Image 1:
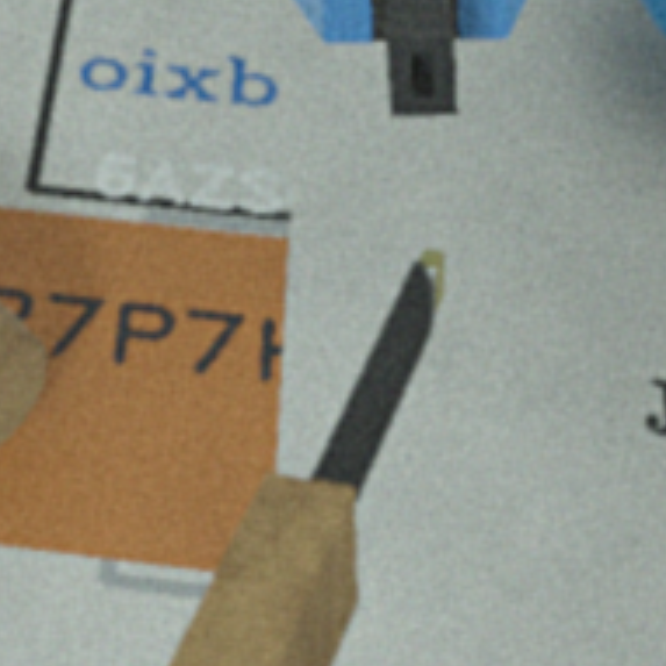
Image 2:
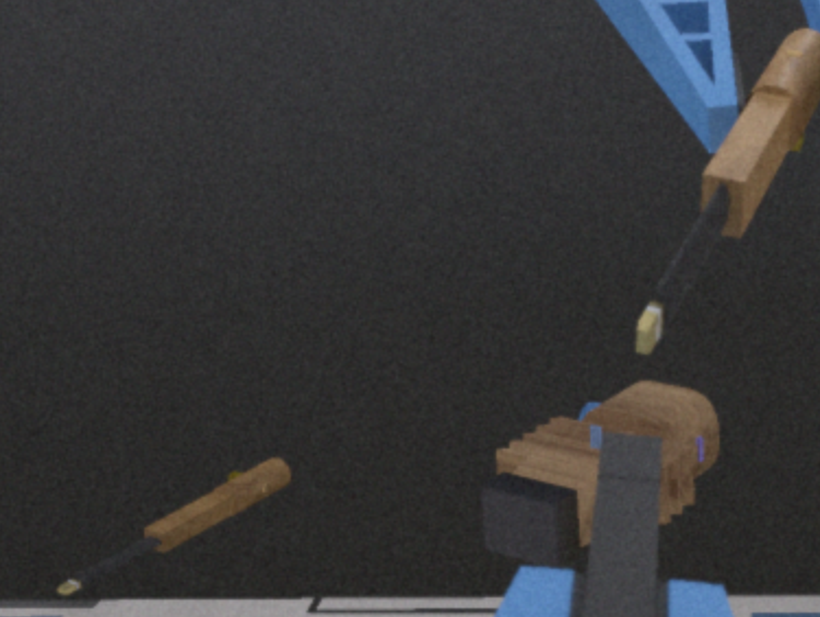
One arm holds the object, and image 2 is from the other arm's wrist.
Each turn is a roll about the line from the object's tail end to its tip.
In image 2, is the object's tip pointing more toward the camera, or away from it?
toward
